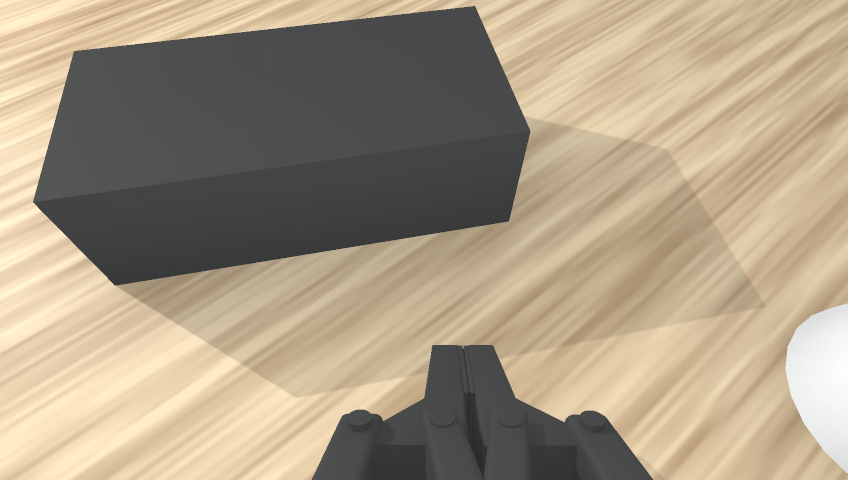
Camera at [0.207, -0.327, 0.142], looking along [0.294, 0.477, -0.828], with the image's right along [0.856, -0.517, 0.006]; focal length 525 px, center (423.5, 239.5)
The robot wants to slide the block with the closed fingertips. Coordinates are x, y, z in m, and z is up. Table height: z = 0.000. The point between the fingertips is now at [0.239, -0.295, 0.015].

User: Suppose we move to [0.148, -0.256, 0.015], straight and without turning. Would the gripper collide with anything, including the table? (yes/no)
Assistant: no

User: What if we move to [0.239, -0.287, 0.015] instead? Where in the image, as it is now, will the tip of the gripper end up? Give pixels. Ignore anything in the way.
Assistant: [446, 357]

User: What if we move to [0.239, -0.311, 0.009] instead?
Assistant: [498, 445]

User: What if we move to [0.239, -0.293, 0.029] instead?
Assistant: [461, 354]

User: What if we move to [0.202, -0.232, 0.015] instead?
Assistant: [229, 261]

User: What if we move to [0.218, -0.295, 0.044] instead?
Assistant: [379, 385]
